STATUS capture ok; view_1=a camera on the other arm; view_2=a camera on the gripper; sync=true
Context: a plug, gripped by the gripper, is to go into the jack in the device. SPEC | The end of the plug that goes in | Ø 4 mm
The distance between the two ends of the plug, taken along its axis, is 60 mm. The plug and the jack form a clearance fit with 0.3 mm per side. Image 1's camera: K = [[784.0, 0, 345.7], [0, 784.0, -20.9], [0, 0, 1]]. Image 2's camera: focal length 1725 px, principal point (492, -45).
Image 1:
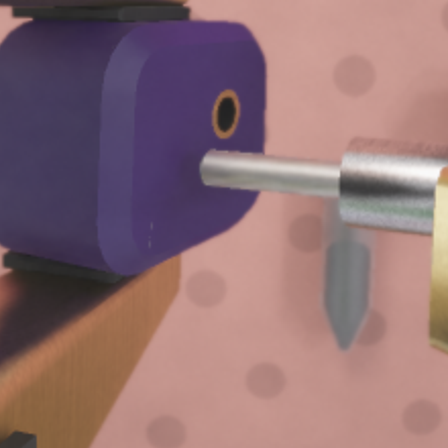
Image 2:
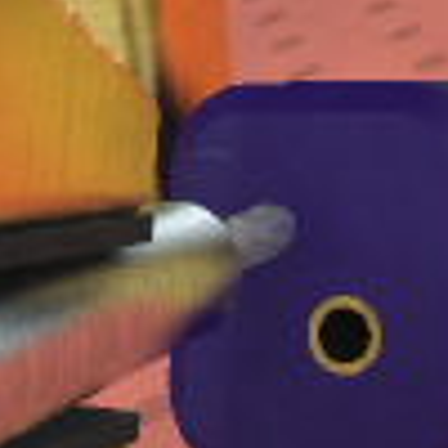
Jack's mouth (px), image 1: (226, 114)
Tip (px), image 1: (205, 167)
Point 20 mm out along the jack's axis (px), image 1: (371, 129)
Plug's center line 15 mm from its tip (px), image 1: (327, 178)
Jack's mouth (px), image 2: (344, 335)
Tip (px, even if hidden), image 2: (274, 227)
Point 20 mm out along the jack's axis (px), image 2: (242, 375)
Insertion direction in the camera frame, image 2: [0.27, 0.07, 0.96]
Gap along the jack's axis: 3.0 mm
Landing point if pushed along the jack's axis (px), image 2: (289, 224)
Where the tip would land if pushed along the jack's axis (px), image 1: (183, 164)
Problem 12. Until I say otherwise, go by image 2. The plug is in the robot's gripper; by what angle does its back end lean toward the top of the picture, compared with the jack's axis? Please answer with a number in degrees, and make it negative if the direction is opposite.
-5
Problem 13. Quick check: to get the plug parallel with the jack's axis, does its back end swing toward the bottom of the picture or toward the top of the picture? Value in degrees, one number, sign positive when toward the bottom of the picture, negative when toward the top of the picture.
-5
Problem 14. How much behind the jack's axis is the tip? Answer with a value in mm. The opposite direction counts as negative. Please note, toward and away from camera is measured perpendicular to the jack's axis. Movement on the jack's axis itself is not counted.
+2.1
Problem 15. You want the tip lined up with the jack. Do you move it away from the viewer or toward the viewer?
Toward
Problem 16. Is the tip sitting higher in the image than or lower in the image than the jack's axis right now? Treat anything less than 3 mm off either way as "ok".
Higher
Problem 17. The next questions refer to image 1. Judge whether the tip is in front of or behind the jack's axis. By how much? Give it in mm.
7.5 mm in front
